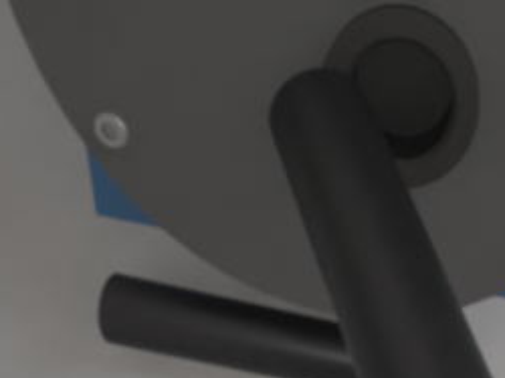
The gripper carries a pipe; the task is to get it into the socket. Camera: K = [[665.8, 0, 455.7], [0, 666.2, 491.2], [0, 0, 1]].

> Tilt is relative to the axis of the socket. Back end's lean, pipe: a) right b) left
a
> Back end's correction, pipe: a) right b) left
b
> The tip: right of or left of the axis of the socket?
left
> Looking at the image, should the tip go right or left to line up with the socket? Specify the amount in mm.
right, 14 mm
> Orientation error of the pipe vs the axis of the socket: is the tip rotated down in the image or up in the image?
up
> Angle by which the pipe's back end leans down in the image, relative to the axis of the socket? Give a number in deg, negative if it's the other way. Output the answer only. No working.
21
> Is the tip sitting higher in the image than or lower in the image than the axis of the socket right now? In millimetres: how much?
higher, 1 mm
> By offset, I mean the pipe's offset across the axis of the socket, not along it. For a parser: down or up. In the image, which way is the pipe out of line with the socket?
up
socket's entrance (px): [399, 105]
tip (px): [320, 118]
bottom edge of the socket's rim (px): [402, 161]
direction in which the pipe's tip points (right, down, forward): [-0.34, -0.86, 0.38]
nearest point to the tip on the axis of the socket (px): [396, 123]
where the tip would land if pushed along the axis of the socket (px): [328, 101]
